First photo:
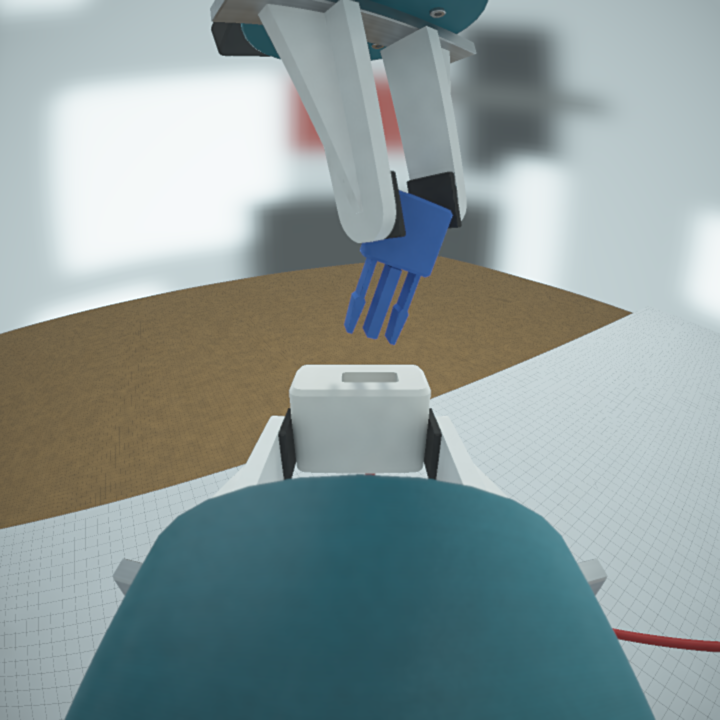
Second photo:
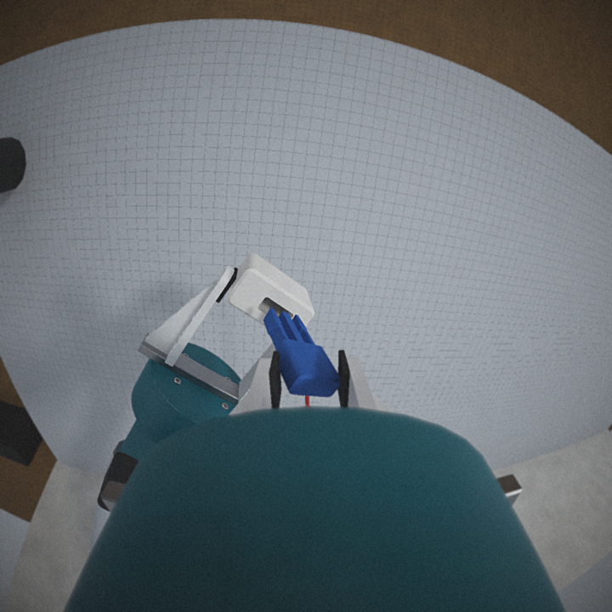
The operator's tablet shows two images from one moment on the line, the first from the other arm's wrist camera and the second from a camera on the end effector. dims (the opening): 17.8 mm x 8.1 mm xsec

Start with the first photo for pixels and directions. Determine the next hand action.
Tilt the gripped buckle's rear end 18° left, pivoting on its tip. Turn it 10° clockwise, as seen from its rear end. Move the gripped buckle 3 mm closer to the camera. Then push it straight in.
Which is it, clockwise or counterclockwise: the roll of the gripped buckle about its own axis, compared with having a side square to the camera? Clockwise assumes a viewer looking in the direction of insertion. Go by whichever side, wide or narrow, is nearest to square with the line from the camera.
Counterclockwise
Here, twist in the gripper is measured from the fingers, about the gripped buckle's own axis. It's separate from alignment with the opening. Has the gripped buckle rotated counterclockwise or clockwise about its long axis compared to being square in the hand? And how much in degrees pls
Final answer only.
Clockwise, 34°
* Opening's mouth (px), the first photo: [369, 377]
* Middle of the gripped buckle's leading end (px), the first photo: [369, 334]
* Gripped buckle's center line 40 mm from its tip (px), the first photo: [413, 211]
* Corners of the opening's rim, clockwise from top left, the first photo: [342, 372], [396, 372], [399, 382], [341, 382]
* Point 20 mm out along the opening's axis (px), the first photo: [370, 315]
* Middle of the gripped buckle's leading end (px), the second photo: [280, 317]
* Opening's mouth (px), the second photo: [275, 311]
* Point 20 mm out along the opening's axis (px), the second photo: [277, 330]
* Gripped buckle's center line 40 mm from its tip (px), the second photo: [313, 380]
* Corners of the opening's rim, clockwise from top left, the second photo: [266, 296], [294, 314], [284, 326], [256, 308]
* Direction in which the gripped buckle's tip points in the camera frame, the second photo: [-0.36, -0.57, 0.74]
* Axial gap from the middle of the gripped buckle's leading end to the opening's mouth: 13 mm
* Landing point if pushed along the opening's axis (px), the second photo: [279, 306]
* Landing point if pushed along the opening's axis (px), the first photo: [368, 372]
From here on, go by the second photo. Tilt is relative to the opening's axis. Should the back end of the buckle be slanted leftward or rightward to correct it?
It should be slanted leftward.
